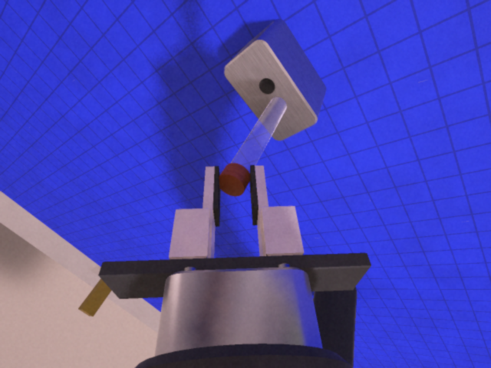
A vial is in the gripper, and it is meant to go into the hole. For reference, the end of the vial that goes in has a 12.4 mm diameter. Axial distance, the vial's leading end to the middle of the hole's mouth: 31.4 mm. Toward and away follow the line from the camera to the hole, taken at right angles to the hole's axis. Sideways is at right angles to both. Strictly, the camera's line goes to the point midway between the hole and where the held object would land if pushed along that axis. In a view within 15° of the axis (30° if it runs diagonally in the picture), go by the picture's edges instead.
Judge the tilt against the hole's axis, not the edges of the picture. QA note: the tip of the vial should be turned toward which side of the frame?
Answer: Left
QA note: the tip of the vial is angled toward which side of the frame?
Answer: Right
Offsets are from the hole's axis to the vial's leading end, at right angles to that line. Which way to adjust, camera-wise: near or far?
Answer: Far.
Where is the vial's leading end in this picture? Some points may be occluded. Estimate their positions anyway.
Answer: (278, 104)
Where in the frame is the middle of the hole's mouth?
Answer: (267, 86)
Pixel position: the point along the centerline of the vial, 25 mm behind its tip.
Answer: (267, 122)
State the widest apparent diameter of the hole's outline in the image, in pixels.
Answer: 17
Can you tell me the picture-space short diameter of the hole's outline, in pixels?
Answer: 15
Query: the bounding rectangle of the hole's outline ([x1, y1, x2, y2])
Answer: [259, 78, 275, 94]
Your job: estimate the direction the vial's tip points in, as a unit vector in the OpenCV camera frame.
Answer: [0.36, -0.66, 0.66]
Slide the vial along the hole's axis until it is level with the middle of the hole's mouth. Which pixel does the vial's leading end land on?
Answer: (288, 85)
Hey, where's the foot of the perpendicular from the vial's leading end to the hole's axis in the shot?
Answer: (255, 105)
